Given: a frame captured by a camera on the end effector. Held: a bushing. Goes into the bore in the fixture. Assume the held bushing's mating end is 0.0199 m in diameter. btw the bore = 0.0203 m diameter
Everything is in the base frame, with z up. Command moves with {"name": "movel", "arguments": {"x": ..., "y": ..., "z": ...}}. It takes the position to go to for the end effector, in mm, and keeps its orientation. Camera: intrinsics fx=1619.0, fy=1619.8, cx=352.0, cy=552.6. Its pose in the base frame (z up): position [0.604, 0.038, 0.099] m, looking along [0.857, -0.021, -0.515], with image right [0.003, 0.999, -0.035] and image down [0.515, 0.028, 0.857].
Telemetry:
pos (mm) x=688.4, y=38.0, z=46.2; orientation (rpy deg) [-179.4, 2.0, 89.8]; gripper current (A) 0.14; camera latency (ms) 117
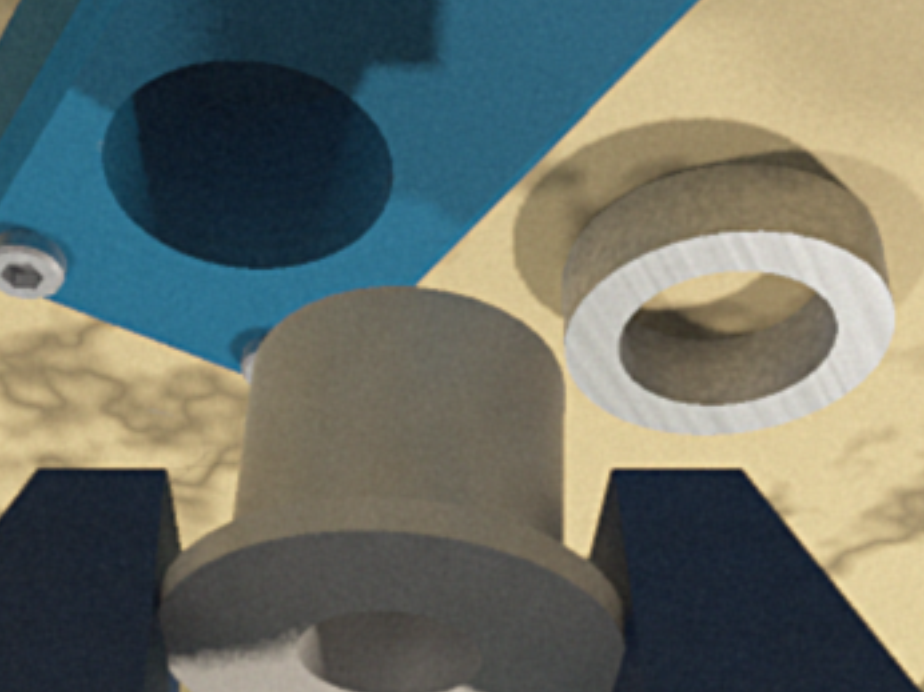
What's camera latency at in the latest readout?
117 ms
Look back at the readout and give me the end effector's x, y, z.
x=688.4, y=38.0, z=46.2
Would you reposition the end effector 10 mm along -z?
{"name": "movel", "arguments": {"x": 688.4, "y": 38.0, "z": 36.2}}
